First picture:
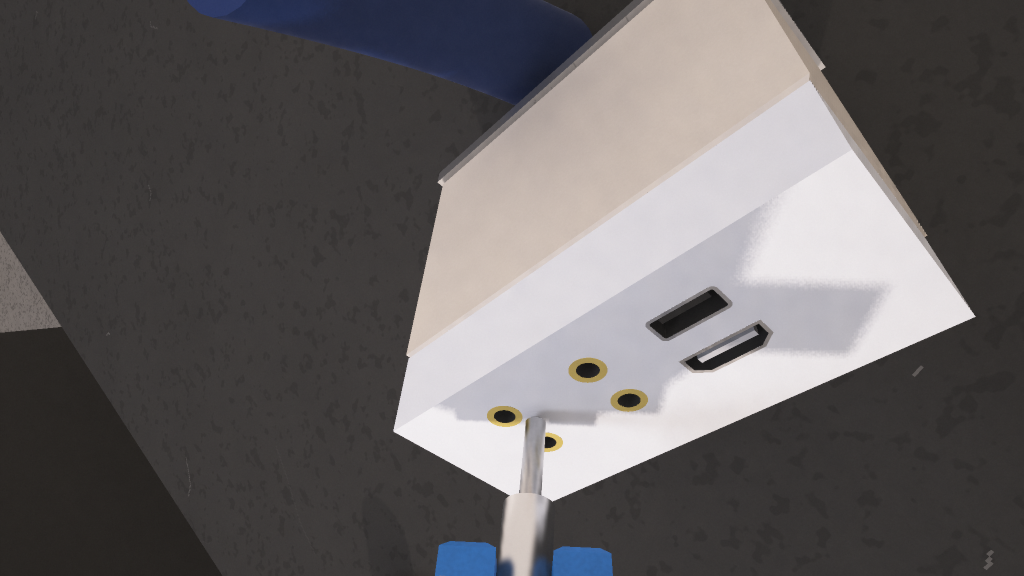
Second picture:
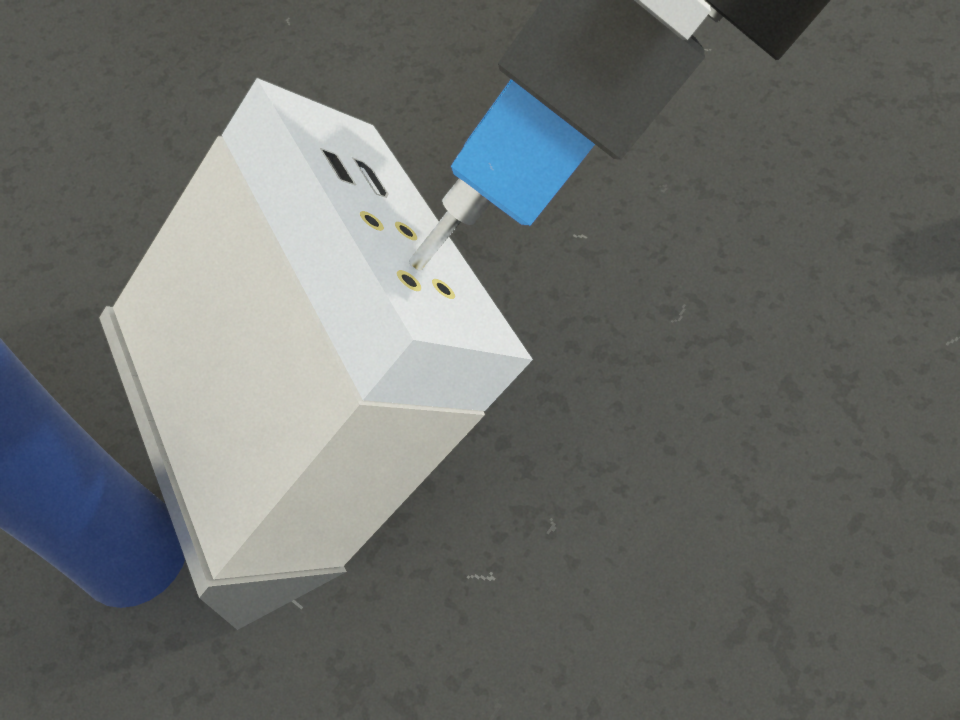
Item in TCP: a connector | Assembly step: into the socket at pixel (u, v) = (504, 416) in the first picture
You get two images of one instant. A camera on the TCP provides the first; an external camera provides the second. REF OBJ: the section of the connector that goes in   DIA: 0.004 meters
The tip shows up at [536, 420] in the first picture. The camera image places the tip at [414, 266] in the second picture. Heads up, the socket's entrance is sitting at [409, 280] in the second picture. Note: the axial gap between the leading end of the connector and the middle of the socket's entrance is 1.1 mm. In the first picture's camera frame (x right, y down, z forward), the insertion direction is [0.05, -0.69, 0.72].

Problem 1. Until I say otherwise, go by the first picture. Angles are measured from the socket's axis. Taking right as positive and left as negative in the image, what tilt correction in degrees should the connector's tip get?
-3°
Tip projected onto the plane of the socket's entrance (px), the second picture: [411, 269]

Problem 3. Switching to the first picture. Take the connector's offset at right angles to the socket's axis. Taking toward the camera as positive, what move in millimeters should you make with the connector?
-1 mm

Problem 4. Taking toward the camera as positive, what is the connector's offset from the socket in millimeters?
1 mm
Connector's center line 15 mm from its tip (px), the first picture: [530, 490]
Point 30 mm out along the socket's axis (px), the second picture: [487, 183]
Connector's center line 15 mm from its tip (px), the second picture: [451, 220]
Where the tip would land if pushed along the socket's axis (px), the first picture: [536, 415]
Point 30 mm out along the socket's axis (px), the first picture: [494, 568]
